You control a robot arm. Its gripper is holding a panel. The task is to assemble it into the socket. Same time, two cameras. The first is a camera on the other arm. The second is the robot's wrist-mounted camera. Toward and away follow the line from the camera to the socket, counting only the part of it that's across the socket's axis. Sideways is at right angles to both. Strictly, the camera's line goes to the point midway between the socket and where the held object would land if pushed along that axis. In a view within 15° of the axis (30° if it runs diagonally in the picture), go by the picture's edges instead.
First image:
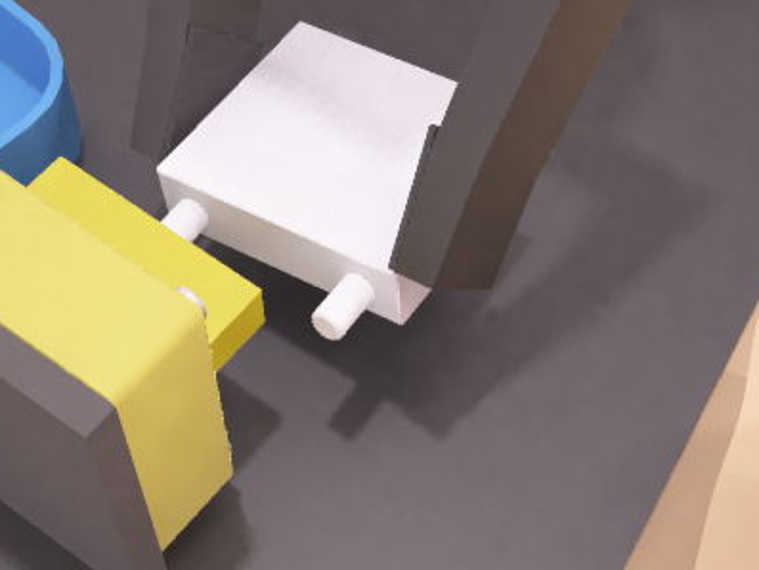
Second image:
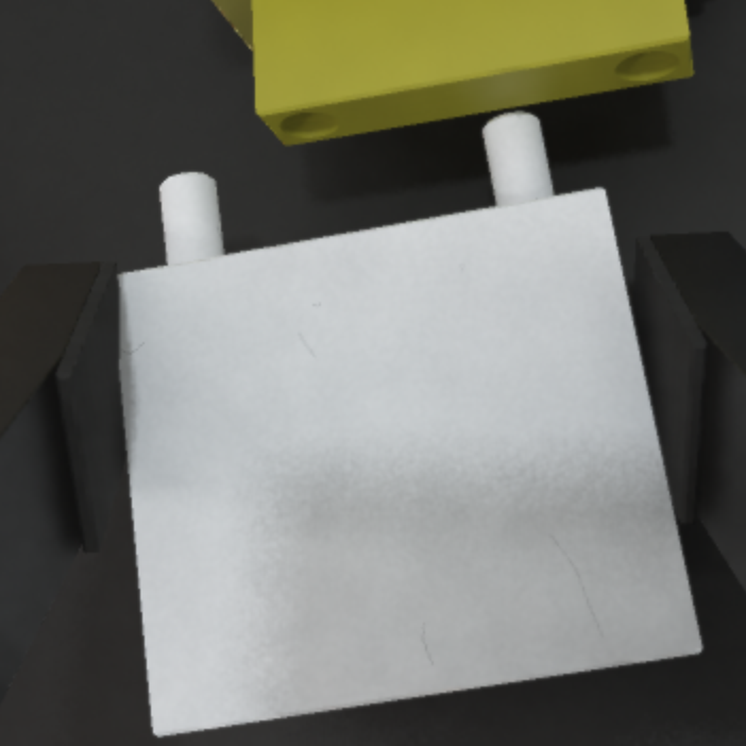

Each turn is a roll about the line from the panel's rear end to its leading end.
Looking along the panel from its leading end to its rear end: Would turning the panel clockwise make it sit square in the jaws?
no
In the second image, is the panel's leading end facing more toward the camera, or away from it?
away
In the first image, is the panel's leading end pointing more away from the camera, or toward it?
toward
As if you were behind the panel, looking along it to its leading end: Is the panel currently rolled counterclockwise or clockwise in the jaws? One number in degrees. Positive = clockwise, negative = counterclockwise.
-6.1
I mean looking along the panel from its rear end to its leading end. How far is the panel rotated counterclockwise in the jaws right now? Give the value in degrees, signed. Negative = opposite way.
+6.1
